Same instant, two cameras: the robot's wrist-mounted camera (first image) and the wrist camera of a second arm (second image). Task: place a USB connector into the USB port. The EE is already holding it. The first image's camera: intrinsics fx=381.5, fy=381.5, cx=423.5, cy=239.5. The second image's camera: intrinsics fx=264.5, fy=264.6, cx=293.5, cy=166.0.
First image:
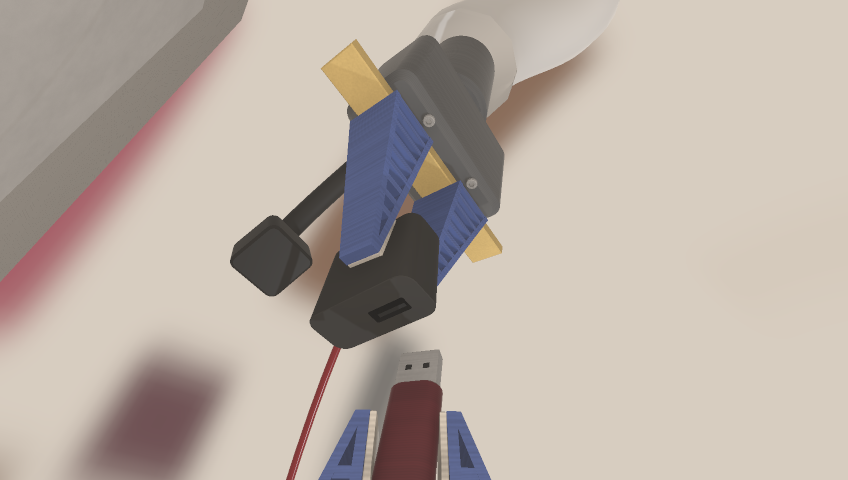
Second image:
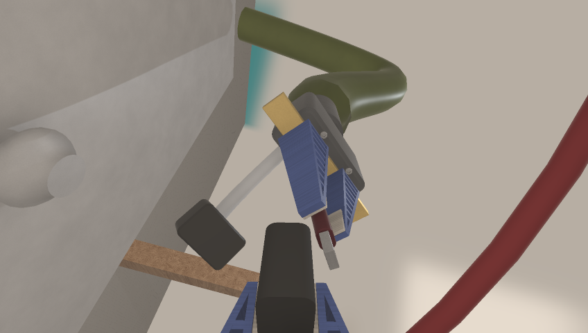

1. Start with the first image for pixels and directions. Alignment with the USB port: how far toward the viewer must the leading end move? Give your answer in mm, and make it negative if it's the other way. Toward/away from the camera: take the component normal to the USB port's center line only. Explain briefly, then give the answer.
The first image: leading end at x=421, y=355, USB port at x=389, y=310
The second image: leading end at x=331, y=260, USB port at x=289, y=268
Let g be the gap along the axis, d the offset away from the first image's camera, and s the offset to the right in the first image
s ≈ 11.0 mm
In the first image it looks 11.6 mm out along the axis: 0.75 g + 0.66 d - 0.04 s = 11.6
In the second image it looks 18.1 mm across the axis (right is positive): 0.75 d + 0.66 s = 18.1
Solving: g = 3.3 mm, d = 14.5 mm
Answer: +14.5
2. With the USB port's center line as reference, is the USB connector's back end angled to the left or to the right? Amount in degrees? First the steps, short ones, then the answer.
Leading end at x=421, y=355
30 mm back along its center line: x=406, y=456
If it were straight, that would be at x=413, y=462
The difference has a component of 7.6 px to the left
At about 4.24 px/mm, that's 7.6 / 4.24 = 1.8 mm
Its back end leans asin(1.8 / 30) = 3° that way, so its leading end points to the right
Answer: 3 degrees left
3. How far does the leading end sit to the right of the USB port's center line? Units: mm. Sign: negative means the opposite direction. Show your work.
Leading end at x=421, y=355, USB port at x=389, y=310
Gap along the axis ≈ 3.3 mm
Pushed straight in, it lands at x=422, y=346
Its miss has a component of 37.3 px to the right
Scale that way ≈ 3.38 px/mm
Offset = 37.3 / 3.38 = 11.0 mm
Answer: +11.0
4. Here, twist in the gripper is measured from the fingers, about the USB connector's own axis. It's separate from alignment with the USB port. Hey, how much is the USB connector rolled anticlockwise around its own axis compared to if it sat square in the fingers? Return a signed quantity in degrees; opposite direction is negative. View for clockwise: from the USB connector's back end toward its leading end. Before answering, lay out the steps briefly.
Across its leading end, its midline runs from x=403, y=357 to x=441, y=353
Square in the fingers, that would run from x=402, y=353 to x=441, y=358
So it's rolled about 18° anticlockwise
Answer: +18
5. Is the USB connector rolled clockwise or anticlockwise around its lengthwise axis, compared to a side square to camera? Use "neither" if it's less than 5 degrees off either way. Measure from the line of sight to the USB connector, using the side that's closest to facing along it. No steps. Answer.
anticlockwise
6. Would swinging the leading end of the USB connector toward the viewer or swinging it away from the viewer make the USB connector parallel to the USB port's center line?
toward
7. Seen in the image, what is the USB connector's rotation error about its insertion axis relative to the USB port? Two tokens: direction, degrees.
clockwise 18
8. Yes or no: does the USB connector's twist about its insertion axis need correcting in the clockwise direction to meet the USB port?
No
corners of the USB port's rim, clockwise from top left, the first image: x=366, y=312, x=402, y=296, x=412, y=307, x=378, y=323
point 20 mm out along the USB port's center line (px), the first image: x=378, y=372
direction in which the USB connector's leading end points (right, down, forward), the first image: [0.11, -0.53, 0.84]
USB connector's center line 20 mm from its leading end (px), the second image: x=323, y=228
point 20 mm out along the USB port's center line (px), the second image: x=290, y=234
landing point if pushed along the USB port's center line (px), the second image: x=332, y=266
